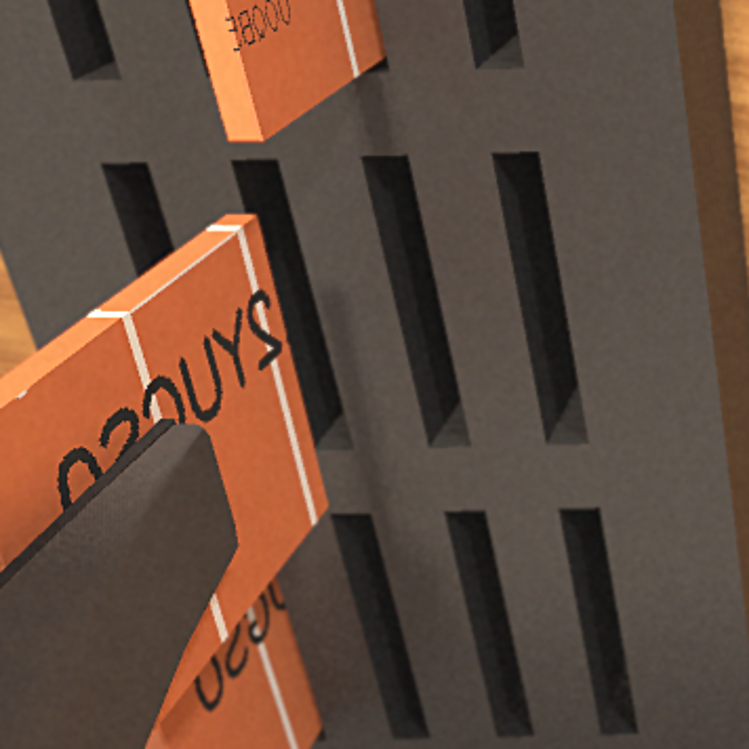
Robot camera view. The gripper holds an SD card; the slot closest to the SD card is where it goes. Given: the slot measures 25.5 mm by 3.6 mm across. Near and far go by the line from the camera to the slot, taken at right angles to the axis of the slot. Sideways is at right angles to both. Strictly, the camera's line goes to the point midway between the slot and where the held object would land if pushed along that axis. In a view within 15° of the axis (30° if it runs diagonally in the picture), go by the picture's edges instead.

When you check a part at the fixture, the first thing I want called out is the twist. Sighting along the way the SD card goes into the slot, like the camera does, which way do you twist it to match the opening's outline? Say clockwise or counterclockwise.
counterclockwise

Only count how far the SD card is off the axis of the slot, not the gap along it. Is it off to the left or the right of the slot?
right

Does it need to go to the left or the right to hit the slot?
left
